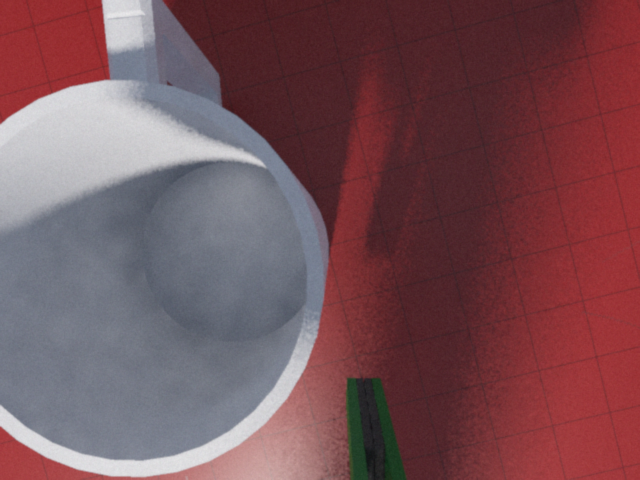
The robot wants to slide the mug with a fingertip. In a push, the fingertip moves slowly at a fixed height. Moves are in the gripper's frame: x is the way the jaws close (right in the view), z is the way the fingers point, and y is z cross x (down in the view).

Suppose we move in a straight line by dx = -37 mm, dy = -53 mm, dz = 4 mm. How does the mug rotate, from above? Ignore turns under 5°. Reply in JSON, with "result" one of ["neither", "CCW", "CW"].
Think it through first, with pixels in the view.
The push goes from [363, 392] to [249, 227].
In the view, it goes mostly up.
The center of mass is at [203, 243]. Projected to the push's height, it's at [194, 244].
The push's line passes right of the center of mass.
Pushing up, right of the center of mass, turns it counterclockwise.
Answer: {"result": "CCW"}

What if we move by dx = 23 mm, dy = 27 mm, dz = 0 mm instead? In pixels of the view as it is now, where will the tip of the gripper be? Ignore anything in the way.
[432, 471]

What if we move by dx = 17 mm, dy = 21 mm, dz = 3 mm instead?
[411, 446]
